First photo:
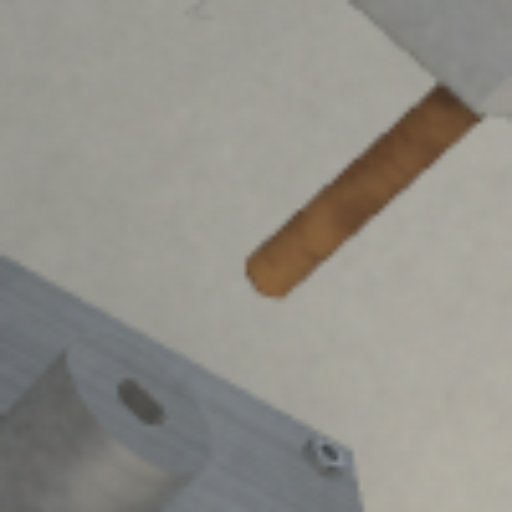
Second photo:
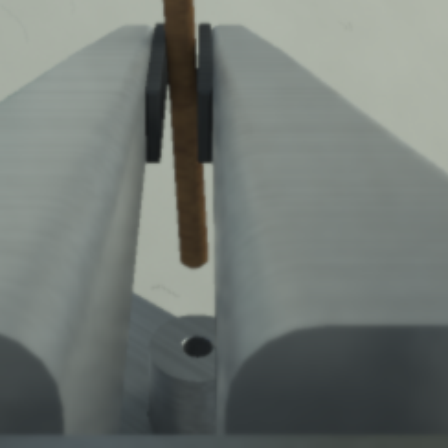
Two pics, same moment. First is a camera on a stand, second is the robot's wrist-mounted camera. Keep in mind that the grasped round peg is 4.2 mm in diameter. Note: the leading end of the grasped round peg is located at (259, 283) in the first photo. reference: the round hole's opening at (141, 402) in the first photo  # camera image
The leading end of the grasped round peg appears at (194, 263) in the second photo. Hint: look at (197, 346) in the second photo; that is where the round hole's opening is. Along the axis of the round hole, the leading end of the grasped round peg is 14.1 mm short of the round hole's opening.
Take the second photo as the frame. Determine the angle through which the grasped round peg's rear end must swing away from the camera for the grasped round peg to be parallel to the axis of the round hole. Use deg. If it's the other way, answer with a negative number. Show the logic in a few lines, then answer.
Leading end at (194, 263)
30 mm back along its center line: (182, 68)
If it were straight, that would be at (199, 70)
The difference has a component of 2.9 px further from the camera
At about 2.85 px/mm, that's 2.9 / 2.85 = 1.0 mm
Its rear end leans asin(1.0 / 30) = 2° that way, so its leading end points nearer to the camera
Final answer: -2

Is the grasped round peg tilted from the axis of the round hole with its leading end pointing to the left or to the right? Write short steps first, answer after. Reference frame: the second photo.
Leading end at (194, 263)
30 mm back along its center line: (182, 68)
If it were straight, that would be at (199, 70)
The difference has a component of 17.2 px to the left
At about 7.3 px/mm, that's 17.2 / 7.3 = 2.4 mm
Its rear end leans asin(2.4 / 30) = 5° that way, so its leading end points to the right
Final answer: Right

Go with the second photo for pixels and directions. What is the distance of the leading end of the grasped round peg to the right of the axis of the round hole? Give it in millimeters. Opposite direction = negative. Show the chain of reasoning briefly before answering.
Leading end at (194, 263), round hole at (197, 346)
Gap along the axis ≈ 14.1 mm
Pushed straight in, it lands at (192, 346)
Its miss has a component of 4.9 px to the left
Scale that way ≈ 6.71 px/mm
Offset = 4.9 / 6.71 = 0.7 mm
Final answer: -0.7
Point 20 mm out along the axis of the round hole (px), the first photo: (303, 234)
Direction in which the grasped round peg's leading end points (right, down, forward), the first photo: [-0.71, 0.59, 0.38]
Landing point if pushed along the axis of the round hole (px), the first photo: (145, 400)
